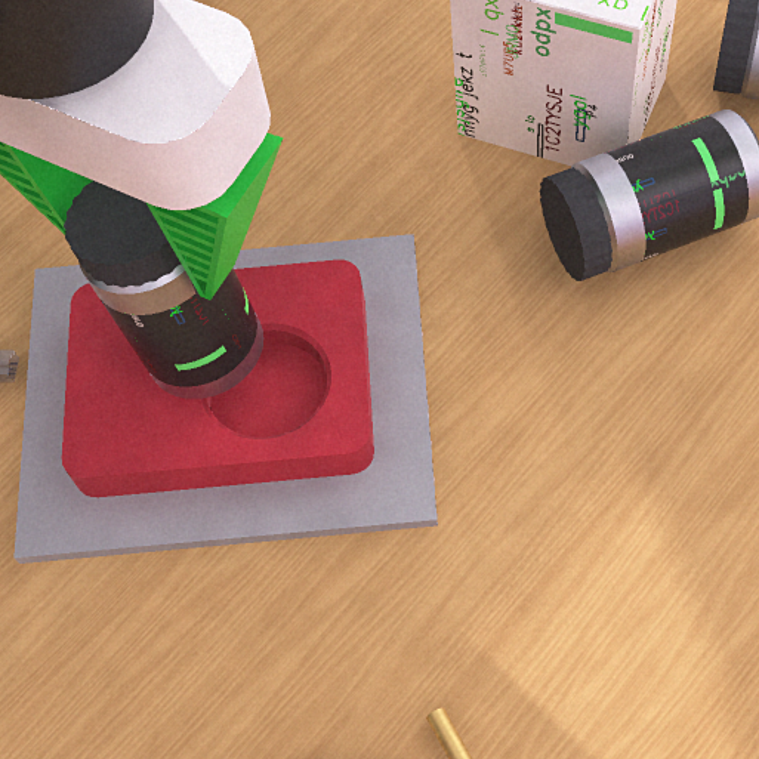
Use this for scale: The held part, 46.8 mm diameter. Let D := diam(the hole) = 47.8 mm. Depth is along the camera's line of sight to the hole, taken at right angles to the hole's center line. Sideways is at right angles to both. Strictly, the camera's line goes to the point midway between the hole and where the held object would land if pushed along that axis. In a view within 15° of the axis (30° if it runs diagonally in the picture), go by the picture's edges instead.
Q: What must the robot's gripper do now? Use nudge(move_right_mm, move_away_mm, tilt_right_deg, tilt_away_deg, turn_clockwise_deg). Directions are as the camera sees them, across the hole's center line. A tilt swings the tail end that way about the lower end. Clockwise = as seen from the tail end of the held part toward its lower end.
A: nudge(16.9, -18.9, 5, -6, 0)
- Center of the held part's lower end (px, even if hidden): (207, 350)
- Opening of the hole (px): (265, 380)
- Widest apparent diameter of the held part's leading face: 110 px
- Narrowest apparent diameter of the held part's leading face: 85 px
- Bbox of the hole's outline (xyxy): [204, 327, 326, 434]
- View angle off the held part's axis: 40 degrees
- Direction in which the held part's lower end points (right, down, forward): [0.17, 0.49, 0.86]
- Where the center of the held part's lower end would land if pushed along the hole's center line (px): (209, 356)
